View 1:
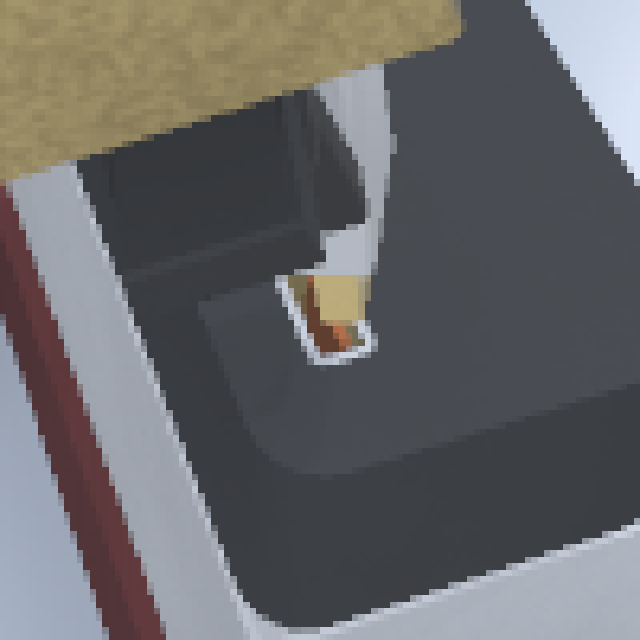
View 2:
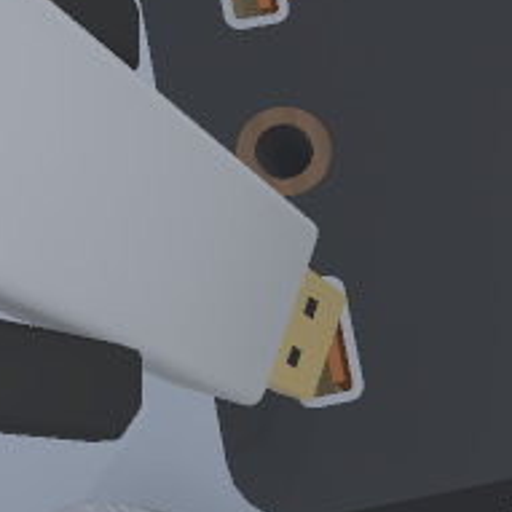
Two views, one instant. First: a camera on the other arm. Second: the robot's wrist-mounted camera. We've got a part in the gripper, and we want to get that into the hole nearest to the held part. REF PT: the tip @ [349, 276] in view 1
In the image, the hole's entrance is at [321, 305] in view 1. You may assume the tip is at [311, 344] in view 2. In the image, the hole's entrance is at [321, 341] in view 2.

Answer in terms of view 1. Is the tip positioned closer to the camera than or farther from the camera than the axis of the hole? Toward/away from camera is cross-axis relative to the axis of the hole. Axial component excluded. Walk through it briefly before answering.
View 1: tip at [349, 276], hole at [321, 305]
View 2: tip at [311, 344], hole at [321, 341]
Let g be the gap along the axis, d the offset away from view 1's camera, and s the offset to the right in view 1
s ≈ 2.6 mm
In view 1 it looks 3.3 mm out along the axis: 0.59 g + 0.81 d - 0.01 s = 3.3
In view 2 it looks 0.9 mm across the axis (down is positive): -0.9 d - 0.43 s = 0.9
Solving: g = 8.7 mm, d = -2.2 mm
Answer: Closer
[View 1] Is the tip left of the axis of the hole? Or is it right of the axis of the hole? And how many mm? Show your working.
Tip at [349, 276], hole at [321, 305]
Gap along the axis ≈ 8.7 mm
Pushed straight in, it lands at [343, 325]
Its miss has a component of 23.5 px right
Scale that way ≈ 9.14 px/mm
Offset = 23.5 / 9.14 = 2.6 mm
Answer: Right, 2.6 mm
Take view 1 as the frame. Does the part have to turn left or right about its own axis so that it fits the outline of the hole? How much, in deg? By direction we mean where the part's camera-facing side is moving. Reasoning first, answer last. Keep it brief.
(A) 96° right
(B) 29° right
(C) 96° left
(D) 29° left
Across its tip, its midline runs from [328, 275] to [370, 277]
Matched to the hole, that would run from [329, 284] to [368, 269]
So it's rolled about 29° left
Answer: B
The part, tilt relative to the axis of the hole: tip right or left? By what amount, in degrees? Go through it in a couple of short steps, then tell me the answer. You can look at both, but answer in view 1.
Tip at [349, 276]
10 mm back along its center line: [338, 217]
If it were straight, that would be at [356, 218]
The difference has a component of 17.6 px left
At about 9.68 px/mm, that's 17.6 / 9.68 = 1.8 mm
Its back end leans asin(1.8 / 10) = 10° that way, so its tip points right
Answer: Right, 10°
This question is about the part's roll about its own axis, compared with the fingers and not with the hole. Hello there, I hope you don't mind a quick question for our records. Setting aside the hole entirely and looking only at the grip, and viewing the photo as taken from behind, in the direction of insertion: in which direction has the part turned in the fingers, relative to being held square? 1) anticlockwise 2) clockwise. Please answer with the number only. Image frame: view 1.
2
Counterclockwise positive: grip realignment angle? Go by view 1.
+16°
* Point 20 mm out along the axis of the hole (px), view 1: [334, 190]
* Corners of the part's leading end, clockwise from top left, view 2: [311, 286], [348, 296], [312, 402], [275, 392]
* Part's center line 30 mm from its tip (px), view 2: [111, 222]
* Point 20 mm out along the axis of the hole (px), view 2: [251, 282]
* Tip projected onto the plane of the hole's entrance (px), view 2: [337, 365]
